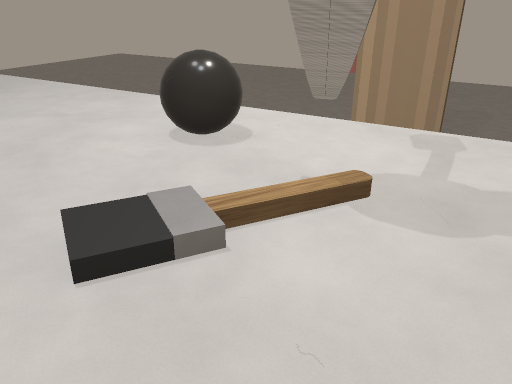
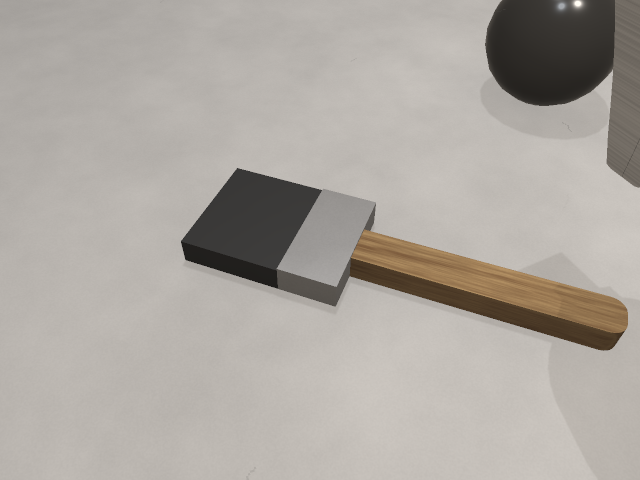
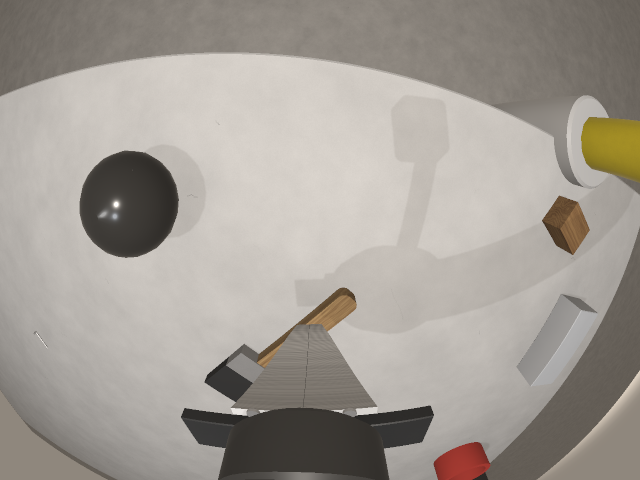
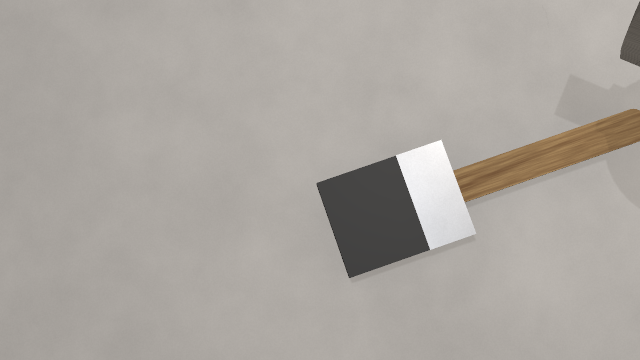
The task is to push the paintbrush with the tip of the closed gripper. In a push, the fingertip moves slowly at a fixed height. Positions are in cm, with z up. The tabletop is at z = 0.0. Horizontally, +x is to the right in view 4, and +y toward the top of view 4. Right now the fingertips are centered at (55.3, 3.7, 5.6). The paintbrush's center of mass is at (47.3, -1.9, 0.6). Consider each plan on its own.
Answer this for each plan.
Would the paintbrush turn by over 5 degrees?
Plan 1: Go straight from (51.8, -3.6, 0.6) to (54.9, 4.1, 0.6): Yes.
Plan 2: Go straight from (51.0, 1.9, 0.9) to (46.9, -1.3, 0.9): No.
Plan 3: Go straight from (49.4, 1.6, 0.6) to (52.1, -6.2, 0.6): Yes.
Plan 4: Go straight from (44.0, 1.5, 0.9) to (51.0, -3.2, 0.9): Yes.
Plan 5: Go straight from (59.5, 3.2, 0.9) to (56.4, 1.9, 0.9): No.
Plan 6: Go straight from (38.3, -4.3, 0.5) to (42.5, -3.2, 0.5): No.
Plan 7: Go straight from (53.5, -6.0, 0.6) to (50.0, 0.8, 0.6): Yes.
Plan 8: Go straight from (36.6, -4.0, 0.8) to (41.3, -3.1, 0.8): No.
